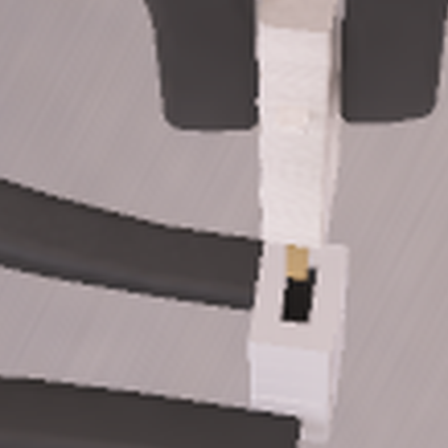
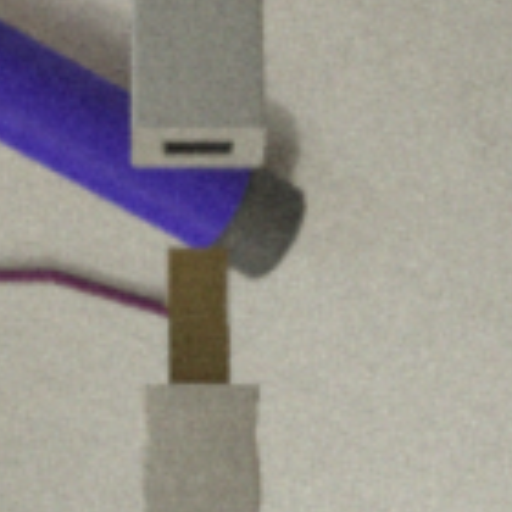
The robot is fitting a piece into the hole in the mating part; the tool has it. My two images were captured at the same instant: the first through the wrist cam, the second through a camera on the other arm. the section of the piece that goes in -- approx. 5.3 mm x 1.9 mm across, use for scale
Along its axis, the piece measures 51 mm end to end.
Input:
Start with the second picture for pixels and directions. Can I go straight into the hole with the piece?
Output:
Yes. It's lined up and straight, so push it straight in.
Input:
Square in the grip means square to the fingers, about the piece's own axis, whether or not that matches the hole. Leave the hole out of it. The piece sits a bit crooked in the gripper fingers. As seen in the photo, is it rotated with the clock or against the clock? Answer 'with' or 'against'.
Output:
with
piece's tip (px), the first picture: (299, 254)
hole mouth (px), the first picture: (298, 293)
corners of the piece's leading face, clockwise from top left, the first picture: (293, 228), (313, 230), (305, 280), (285, 277)
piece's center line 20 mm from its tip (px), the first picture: (300, 160)
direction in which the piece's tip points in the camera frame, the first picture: [0.03, 0.37, 0.93]
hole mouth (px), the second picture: (197, 148)
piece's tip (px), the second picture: (197, 250)
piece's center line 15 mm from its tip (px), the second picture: (199, 416)
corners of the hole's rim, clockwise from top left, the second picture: (165, 142), (230, 142), (229, 153), (165, 153)
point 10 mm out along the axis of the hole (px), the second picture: (198, 253)
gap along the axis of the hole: 10 mm
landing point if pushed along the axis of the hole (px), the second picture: (196, 148)
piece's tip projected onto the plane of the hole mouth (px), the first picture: (298, 294)
